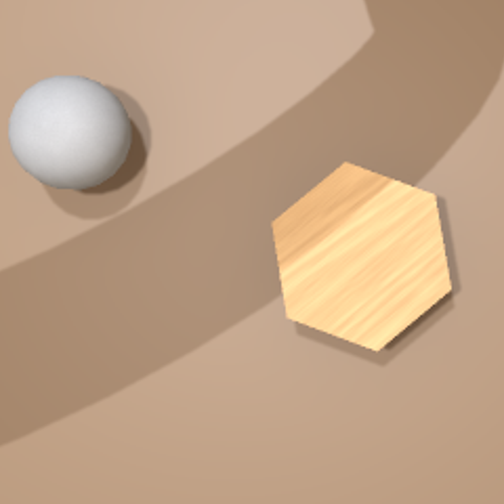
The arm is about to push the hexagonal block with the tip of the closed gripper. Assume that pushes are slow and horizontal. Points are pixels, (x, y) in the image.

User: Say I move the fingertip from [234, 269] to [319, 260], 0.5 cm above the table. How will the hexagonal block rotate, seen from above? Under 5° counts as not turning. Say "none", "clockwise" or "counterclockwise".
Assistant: none
